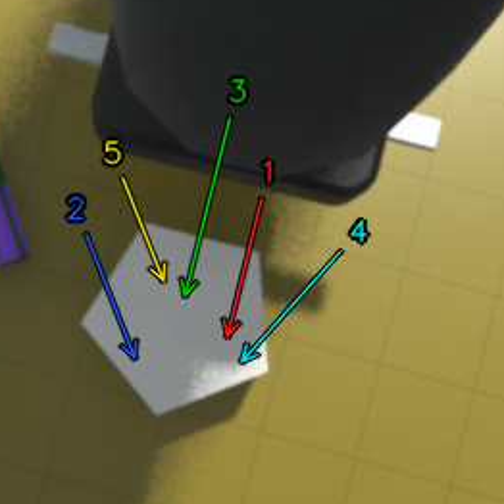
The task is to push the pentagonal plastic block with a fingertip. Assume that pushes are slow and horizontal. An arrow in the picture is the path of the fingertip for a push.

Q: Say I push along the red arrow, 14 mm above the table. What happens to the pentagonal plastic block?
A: It slides, and turns clockwise by about 30° (seen from above).
